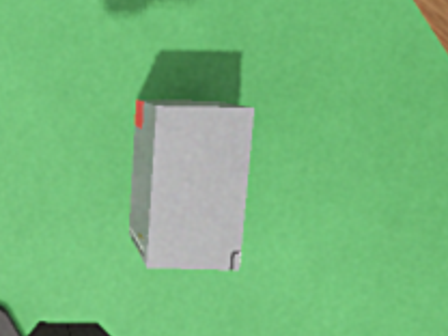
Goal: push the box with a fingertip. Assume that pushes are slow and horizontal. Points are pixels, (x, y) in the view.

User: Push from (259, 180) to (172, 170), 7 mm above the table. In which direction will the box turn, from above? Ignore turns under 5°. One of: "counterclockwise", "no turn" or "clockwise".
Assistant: no turn
